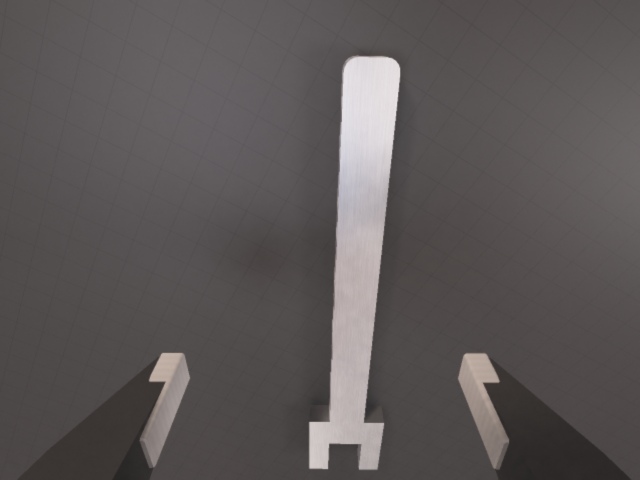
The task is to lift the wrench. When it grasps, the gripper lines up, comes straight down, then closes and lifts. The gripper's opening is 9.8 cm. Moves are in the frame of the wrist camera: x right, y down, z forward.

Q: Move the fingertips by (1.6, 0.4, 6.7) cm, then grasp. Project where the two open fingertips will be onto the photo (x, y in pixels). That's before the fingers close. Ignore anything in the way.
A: (261, 331) and (444, 331)

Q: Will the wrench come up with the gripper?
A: Yes.
